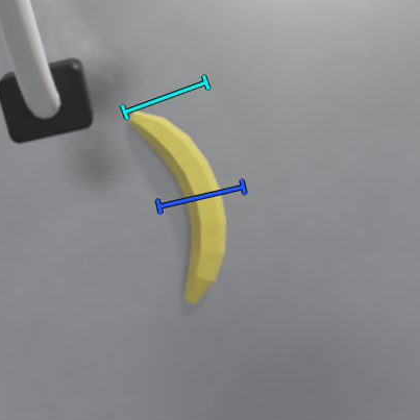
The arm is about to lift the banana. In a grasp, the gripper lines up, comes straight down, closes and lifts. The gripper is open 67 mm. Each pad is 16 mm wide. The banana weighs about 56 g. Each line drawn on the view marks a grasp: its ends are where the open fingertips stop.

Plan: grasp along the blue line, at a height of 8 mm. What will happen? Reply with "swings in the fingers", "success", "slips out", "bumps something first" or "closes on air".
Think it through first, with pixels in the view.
Open fingertips: (159, 206) and (243, 187)
Way in: clear.
The fingers overlap it by 16 mm from their tips.
Width at the pads: 27 mm
Once gripped, the pads press on it about 5° from head-on.
Weight: about 56 g
Center of mass: (192, 198), 8 mm horizontally from the middle of where it's gripped
The pads can hold that.
Answer: success
